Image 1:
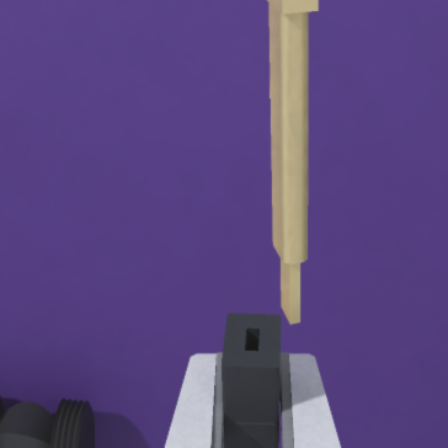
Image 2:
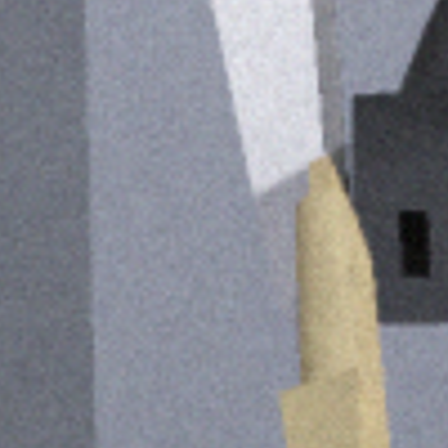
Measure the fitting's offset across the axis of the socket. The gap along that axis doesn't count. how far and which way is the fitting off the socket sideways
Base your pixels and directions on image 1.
5.0 mm right
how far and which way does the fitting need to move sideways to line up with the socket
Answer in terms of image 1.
5.0 mm left
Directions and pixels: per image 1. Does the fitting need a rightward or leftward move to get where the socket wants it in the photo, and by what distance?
Leftward, 5.0 mm
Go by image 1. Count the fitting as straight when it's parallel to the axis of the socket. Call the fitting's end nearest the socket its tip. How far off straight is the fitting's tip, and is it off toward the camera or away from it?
5.6°, toward the camera
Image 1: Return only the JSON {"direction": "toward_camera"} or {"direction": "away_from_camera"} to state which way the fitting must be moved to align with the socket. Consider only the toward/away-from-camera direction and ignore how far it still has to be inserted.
{"direction": "away_from_camera"}
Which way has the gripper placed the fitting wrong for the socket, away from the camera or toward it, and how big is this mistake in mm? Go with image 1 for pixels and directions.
Toward the camera, 6.4 mm.
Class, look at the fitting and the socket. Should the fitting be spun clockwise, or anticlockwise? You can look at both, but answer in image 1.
clockwise
